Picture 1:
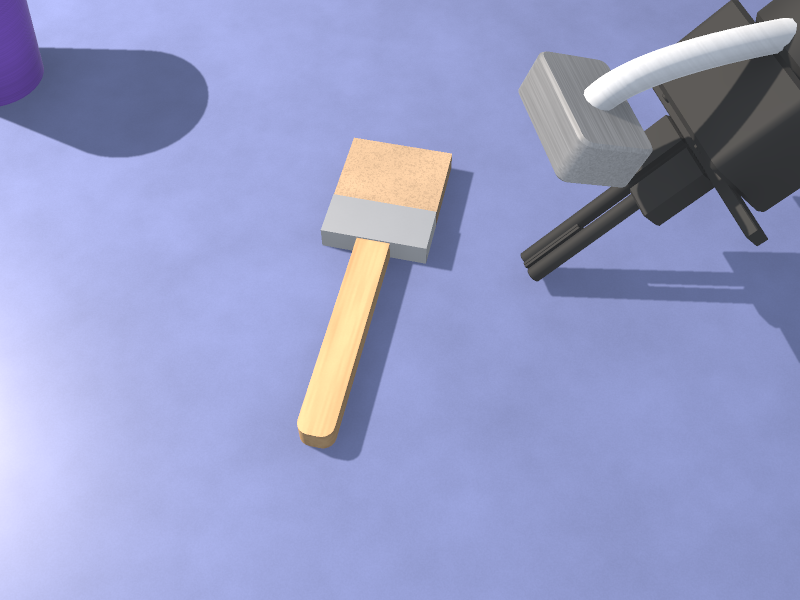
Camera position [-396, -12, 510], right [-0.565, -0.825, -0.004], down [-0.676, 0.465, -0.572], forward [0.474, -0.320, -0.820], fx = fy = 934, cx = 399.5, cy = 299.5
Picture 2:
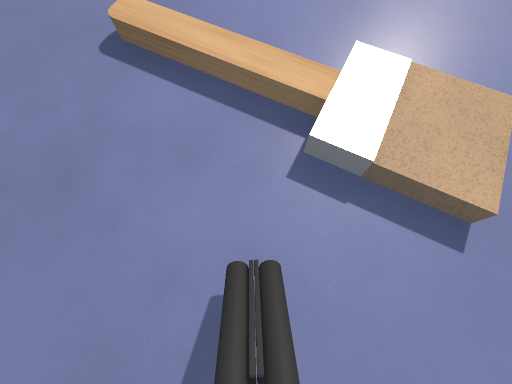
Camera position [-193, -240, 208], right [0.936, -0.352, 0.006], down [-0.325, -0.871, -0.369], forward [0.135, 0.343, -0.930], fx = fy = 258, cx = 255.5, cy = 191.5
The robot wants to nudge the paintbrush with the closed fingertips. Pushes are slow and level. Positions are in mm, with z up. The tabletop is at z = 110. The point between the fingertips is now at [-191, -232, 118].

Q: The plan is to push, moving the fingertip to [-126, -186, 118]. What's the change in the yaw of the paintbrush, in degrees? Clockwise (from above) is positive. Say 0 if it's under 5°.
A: -14

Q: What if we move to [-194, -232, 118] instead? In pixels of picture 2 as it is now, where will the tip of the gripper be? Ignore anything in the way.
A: [244, 273]

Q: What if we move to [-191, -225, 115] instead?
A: [246, 250]

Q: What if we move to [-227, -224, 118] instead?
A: [140, 284]
